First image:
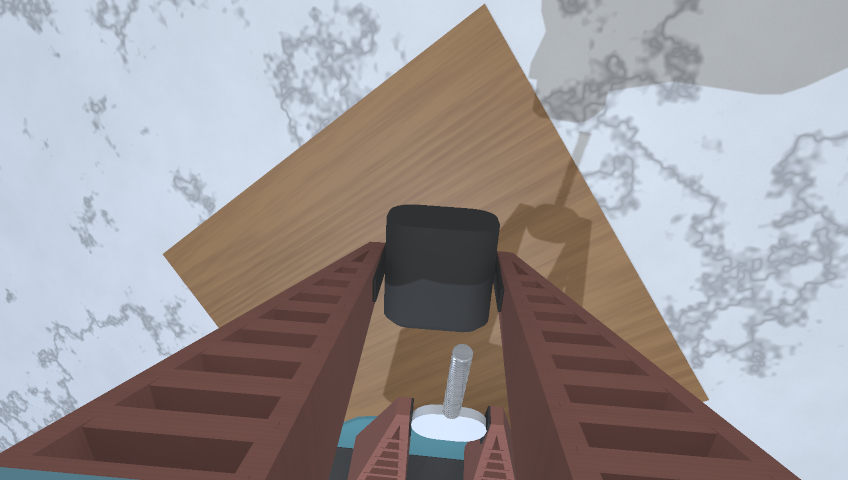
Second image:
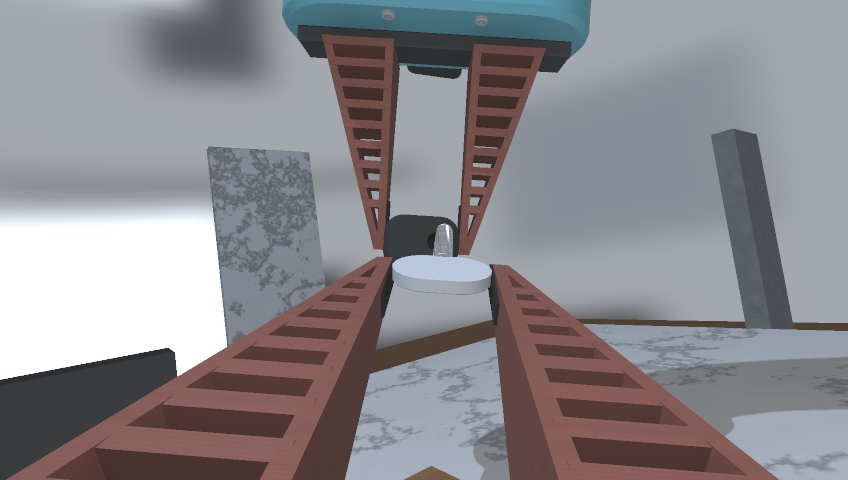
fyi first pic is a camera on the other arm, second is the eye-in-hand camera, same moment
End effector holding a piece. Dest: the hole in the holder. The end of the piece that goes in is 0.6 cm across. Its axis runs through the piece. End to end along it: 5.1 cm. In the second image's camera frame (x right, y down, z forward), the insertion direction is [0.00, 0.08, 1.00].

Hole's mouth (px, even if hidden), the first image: (455, 317)
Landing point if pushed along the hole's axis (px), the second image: (443, 233)
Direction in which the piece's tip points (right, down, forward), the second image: [0.05, -0.28, 0.96]
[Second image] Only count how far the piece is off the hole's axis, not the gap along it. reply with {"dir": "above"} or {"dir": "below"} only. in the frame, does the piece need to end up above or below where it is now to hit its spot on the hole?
{"dir": "below"}
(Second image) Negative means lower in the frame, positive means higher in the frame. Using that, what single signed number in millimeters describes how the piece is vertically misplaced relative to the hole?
+2.9 mm
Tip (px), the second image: (444, 231)
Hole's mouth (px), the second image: (435, 241)
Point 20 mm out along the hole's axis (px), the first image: (450, 376)
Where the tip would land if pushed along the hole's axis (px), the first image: (465, 323)
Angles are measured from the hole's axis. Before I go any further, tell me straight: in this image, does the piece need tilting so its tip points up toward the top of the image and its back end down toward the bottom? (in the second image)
No
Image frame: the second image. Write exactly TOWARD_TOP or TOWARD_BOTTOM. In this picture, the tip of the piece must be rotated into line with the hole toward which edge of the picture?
TOWARD_BOTTOM
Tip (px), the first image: (462, 352)
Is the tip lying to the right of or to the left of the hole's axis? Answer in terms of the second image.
Right
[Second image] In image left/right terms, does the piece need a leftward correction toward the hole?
Yes
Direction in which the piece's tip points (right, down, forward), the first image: [0.07, -0.76, -0.65]
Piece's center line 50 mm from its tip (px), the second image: (440, 285)
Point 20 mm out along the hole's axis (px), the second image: (436, 236)
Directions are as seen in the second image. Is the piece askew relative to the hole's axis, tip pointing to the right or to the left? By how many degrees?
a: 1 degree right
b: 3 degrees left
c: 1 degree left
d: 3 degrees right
d
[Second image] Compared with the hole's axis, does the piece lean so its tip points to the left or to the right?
Right
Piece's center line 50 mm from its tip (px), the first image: (446, 433)
